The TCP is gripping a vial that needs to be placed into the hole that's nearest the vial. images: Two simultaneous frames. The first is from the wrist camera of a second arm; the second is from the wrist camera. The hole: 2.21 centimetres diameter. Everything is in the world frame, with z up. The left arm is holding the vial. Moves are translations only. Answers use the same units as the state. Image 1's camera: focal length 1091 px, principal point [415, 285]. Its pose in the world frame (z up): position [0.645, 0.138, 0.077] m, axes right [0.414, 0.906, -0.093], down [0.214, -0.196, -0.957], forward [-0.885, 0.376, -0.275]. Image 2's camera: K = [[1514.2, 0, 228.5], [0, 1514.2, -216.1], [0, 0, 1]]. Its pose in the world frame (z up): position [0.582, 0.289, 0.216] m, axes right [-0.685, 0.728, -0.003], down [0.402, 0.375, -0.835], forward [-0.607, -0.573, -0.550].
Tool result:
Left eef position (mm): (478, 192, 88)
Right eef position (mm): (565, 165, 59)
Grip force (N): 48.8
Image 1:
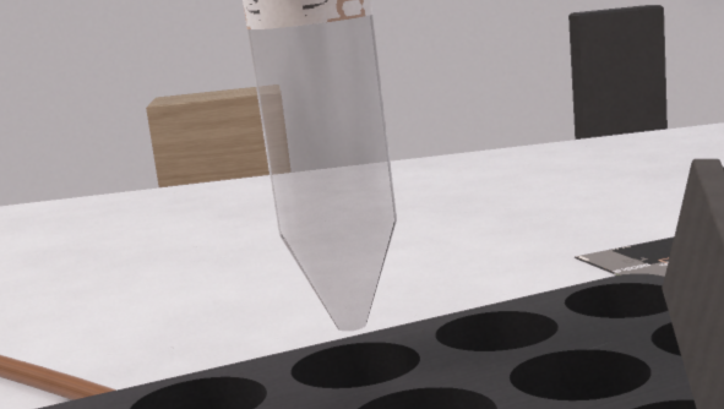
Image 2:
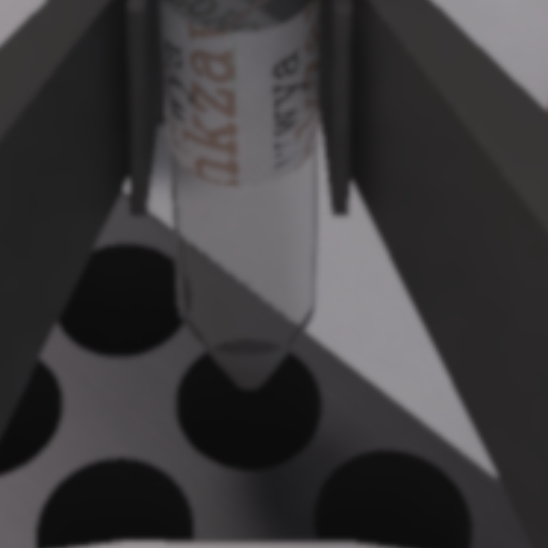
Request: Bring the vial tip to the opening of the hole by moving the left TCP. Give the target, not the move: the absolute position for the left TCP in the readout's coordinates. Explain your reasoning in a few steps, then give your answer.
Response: Now at (478, 192, 88)
Move by (0, 0, -7)
x: 478 + 0 = 478
y: 192 + 0 = 192
z: 88 - 7 = 81
So: (478, 192, 81)
